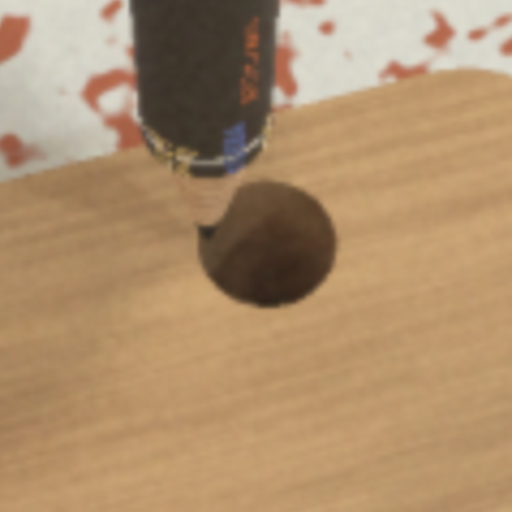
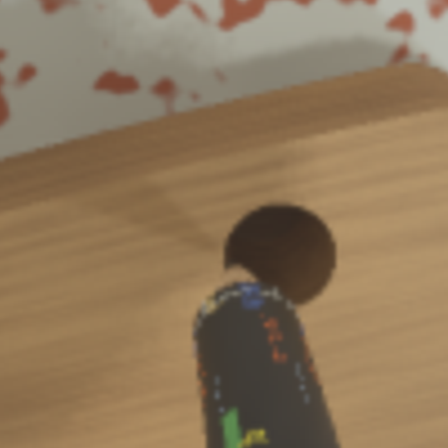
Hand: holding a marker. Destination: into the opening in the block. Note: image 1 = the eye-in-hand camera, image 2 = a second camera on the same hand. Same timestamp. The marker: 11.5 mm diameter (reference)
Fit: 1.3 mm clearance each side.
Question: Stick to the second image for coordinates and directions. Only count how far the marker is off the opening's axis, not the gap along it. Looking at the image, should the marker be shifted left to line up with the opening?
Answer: No

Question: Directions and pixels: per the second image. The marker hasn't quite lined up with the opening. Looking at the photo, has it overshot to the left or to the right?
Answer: It has overshot to the left.

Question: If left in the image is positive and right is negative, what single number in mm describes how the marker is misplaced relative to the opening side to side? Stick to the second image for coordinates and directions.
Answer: +5.8 mm
